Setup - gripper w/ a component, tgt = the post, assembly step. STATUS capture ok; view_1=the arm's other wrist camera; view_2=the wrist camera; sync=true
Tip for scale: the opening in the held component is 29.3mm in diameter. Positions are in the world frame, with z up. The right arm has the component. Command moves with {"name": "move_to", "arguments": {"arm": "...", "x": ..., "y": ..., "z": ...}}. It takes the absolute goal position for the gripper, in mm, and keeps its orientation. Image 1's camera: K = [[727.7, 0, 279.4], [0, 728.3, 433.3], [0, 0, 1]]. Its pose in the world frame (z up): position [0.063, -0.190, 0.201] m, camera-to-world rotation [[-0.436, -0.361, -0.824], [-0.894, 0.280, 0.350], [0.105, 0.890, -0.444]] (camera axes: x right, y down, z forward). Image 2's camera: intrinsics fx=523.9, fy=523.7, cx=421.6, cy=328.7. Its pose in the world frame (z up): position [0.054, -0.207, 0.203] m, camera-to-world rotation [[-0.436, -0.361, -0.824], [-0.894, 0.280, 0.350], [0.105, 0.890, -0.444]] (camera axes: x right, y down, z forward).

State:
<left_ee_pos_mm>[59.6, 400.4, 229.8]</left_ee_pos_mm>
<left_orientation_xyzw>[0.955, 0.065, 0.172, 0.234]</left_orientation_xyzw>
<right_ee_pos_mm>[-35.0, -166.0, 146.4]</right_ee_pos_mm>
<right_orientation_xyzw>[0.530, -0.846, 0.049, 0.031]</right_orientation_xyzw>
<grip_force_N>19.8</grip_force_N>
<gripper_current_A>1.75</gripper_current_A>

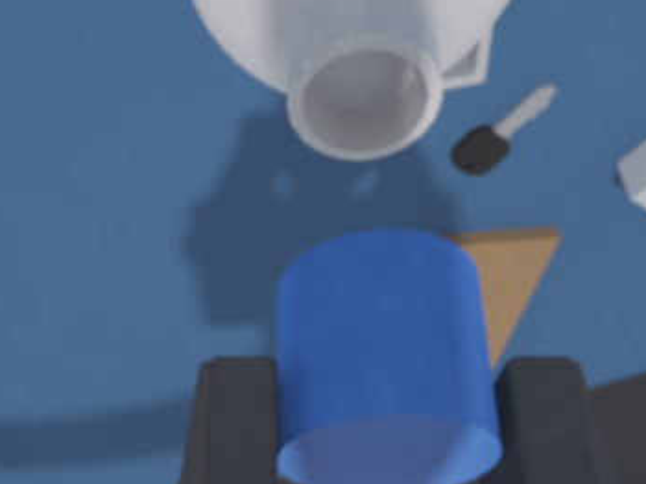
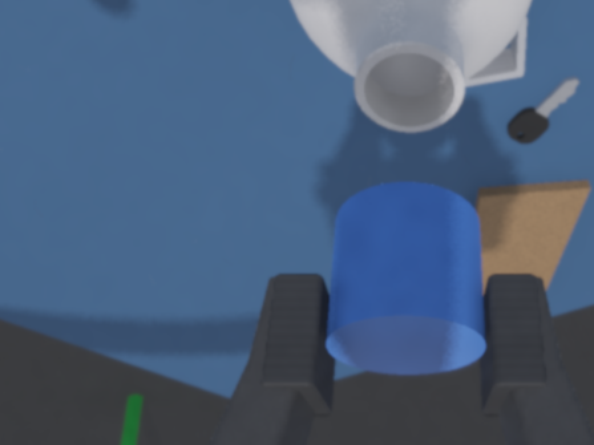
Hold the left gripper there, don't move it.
{"name": "move_to", "arguments": {"arm": "left", "x": 59.6, "y": 400.4, "z": 229.8}}
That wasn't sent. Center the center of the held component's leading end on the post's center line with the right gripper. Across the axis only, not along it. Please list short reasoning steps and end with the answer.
Now at [-35.0, -166.0, 146.4]
Move by [0.0, 0.1, 0.0]
x: -35.0 + 0.0 = -35.0
y: -166.0 + 0.1 = -165.9
z: 146.4 + 0.0 = 146.4
Answer: {"name": "move_to", "arguments": {"arm": "right", "x": -35.0, "y": -165.9, "z": 146.4}}
